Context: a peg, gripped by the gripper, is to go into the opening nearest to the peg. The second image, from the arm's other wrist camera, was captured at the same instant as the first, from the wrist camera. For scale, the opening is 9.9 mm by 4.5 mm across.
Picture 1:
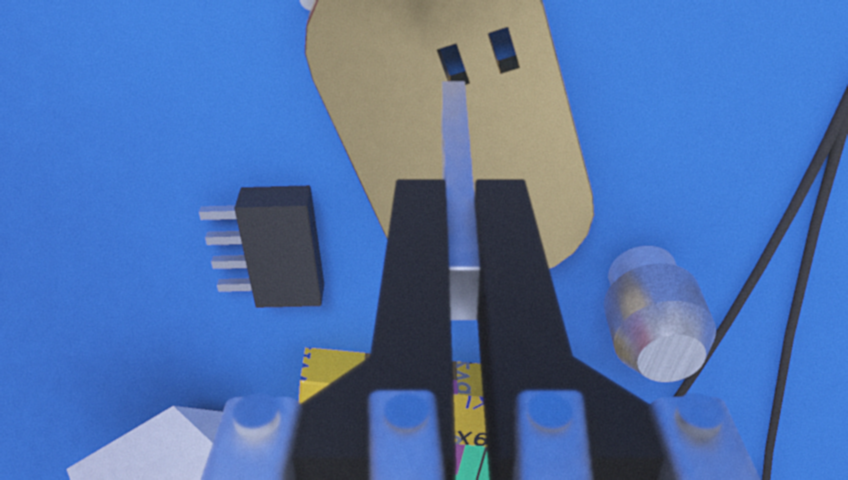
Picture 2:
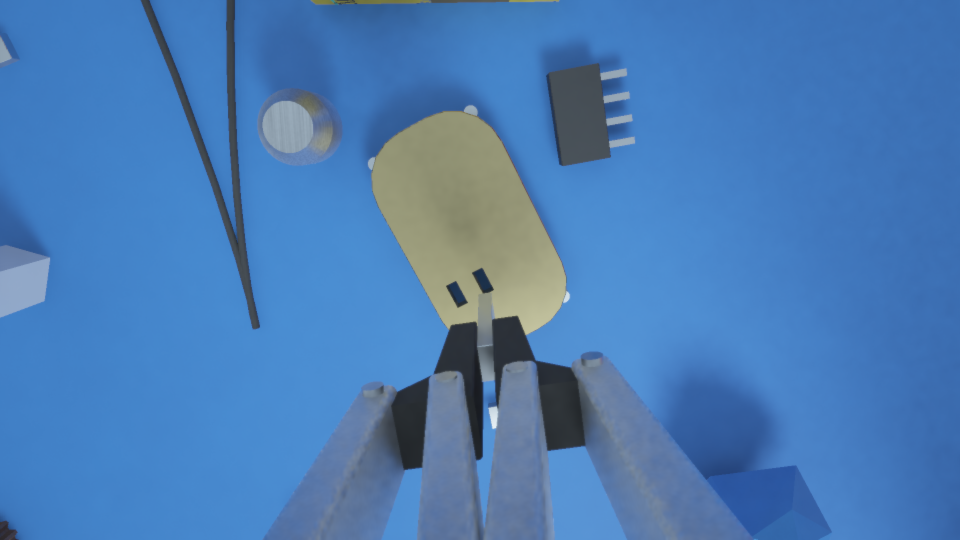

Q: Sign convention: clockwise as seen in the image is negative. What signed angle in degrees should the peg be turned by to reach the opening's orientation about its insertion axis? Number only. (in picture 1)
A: 19
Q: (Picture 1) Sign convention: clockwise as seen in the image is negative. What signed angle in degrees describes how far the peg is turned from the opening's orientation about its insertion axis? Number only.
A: -19
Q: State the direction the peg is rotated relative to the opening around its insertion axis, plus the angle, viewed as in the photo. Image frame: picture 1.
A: clockwise, 19°
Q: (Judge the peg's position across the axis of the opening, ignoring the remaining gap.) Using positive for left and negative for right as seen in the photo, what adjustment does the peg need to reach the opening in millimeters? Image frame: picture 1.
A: -0.7 mm
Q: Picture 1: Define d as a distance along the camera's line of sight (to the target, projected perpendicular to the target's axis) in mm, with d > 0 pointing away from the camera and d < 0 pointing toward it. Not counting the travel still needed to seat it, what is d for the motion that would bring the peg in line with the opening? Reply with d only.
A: 3.4
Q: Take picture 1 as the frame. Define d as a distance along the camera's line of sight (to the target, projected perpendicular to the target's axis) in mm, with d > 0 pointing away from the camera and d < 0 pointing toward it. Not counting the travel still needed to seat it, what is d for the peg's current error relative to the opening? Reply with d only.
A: -3.4
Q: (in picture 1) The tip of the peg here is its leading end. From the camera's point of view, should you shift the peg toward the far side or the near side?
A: The far side
